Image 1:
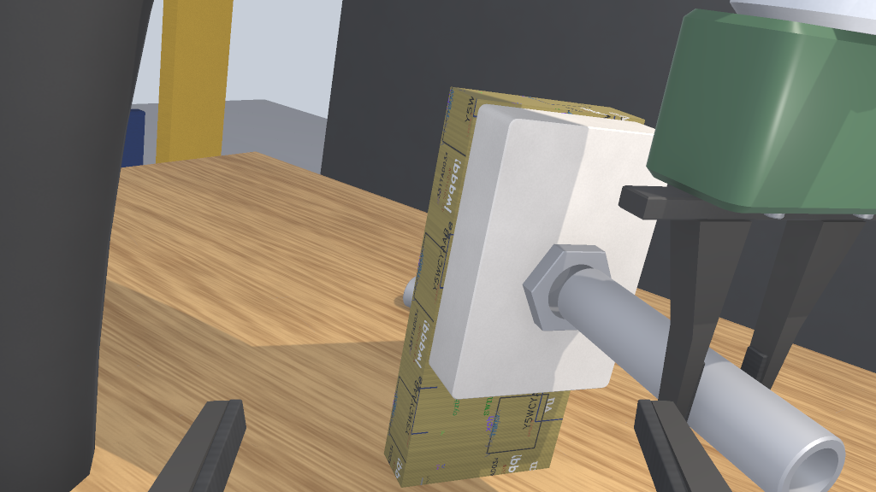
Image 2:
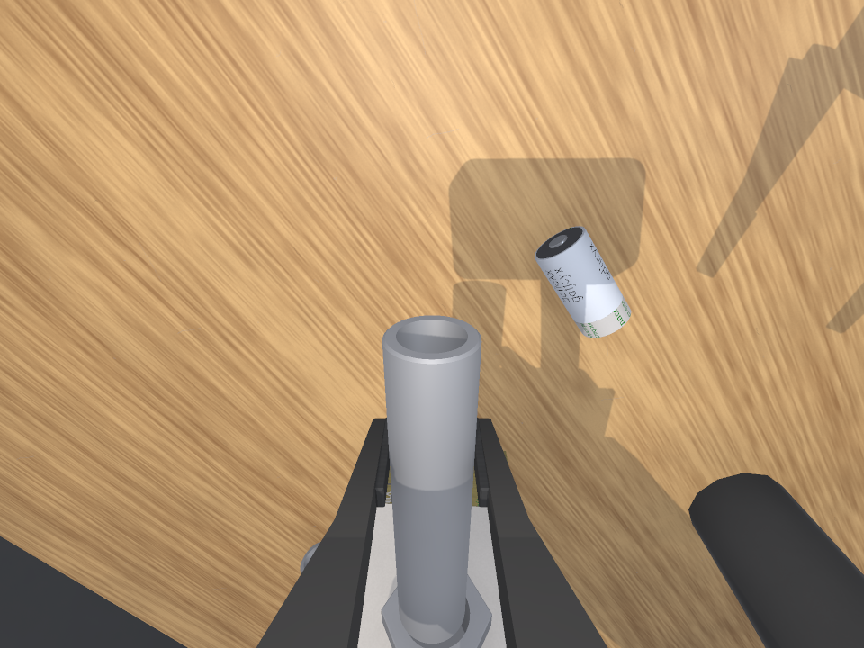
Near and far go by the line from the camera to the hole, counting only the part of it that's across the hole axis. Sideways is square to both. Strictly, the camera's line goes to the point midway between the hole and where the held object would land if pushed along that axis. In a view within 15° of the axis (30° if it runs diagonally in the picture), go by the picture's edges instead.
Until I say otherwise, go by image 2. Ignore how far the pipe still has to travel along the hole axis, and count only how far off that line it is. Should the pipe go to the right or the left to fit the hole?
It should go to the right.
